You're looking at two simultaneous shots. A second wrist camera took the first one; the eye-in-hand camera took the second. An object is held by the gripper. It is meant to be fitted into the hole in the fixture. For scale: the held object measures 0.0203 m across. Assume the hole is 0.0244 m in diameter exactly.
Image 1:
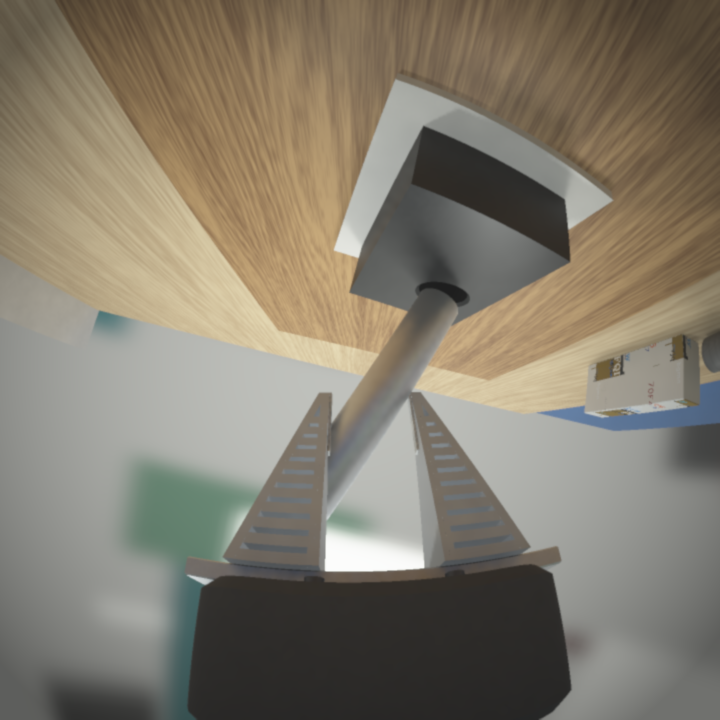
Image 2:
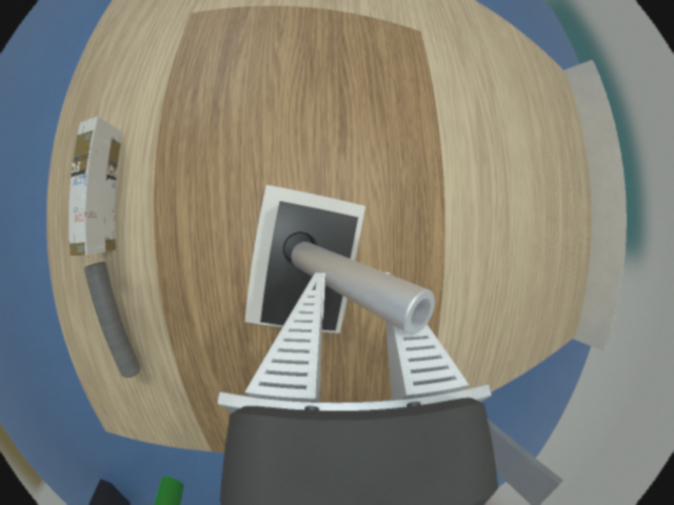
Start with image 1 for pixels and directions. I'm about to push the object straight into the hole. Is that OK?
Not yet. Tilt the object's tail end 18° right and 11° farther from the camera, pivoting on its tip. Shift the object 4.1 mm farther from the camera. Then guide it straight in.
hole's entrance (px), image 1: (442, 295)
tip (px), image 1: (438, 304)
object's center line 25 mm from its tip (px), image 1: (413, 344)
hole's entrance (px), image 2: (300, 249)
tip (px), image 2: (303, 255)
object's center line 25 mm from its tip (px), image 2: (320, 263)
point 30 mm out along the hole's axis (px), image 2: (304, 253)
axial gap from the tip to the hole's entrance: 6.8 mm
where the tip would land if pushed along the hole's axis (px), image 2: (302, 254)
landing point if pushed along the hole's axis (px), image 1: (440, 291)
